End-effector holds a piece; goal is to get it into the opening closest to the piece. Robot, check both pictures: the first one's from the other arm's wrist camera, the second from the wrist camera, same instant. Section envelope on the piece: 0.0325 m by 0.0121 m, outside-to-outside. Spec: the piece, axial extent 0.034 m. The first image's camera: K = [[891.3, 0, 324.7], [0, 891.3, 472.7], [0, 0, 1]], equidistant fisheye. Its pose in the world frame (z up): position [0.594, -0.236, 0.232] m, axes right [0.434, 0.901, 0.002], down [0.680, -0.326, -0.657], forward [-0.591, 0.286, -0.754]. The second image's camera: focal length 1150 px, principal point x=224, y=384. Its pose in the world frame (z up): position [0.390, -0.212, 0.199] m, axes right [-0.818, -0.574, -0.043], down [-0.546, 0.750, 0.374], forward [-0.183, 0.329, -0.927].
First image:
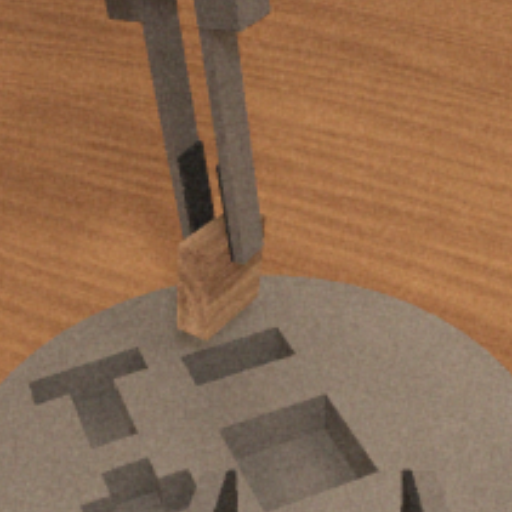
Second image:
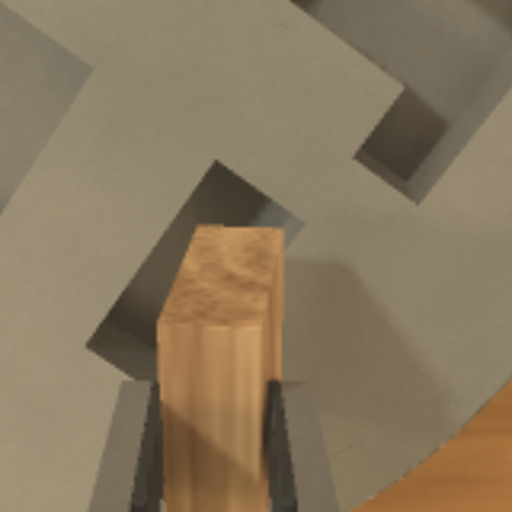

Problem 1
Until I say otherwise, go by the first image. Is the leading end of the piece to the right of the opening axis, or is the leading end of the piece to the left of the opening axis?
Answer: Left
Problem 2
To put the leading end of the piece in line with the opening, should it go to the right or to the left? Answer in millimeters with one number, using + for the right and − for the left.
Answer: +5
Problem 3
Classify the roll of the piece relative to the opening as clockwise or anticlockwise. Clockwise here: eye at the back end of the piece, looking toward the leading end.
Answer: Anticlockwise
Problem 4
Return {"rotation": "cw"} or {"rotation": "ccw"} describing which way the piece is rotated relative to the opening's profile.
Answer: {"rotation": "ccw"}
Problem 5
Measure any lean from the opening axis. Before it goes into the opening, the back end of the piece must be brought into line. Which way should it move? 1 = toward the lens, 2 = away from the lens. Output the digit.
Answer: 1
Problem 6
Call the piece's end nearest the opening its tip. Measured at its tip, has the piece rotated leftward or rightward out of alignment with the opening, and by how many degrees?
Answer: Leftward, 7°
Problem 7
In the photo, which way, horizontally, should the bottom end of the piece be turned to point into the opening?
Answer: Right
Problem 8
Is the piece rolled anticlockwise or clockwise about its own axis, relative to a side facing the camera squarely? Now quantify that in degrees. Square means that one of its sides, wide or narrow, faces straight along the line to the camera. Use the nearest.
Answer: 32° clockwise
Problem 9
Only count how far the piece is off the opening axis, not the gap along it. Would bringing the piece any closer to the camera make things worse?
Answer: No
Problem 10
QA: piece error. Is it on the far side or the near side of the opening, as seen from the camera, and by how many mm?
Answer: Far side, 7 mm
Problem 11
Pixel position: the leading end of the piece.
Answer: x=218, y=311
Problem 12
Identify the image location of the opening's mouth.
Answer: x=237, y=355
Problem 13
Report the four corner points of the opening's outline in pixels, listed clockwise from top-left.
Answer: x=180, y=356, x=277, y=326, x=296, y=354, x=196, y=386
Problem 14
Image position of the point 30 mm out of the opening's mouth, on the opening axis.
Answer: x=232, y=287
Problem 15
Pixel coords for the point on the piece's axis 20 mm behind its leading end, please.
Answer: x=221, y=263
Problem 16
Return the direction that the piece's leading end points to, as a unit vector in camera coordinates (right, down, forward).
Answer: [-0.12, 0.69, 0.72]
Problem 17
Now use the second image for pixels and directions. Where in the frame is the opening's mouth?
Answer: x=192, y=286
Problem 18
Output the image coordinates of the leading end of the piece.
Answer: x=241, y=331
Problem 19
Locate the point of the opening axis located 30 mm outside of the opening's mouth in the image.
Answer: x=177, y=352
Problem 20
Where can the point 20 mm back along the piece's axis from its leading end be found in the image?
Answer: x=224, y=395
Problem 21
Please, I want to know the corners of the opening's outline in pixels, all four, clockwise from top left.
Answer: x=215, y=159, x=305, y=223, x=170, y=403, x=84, y=346
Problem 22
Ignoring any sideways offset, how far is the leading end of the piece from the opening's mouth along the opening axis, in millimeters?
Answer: 15 mm
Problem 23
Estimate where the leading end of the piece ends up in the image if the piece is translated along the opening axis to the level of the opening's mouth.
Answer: x=243, y=299
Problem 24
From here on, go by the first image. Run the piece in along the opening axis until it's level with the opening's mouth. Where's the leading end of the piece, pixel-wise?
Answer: x=222, y=344
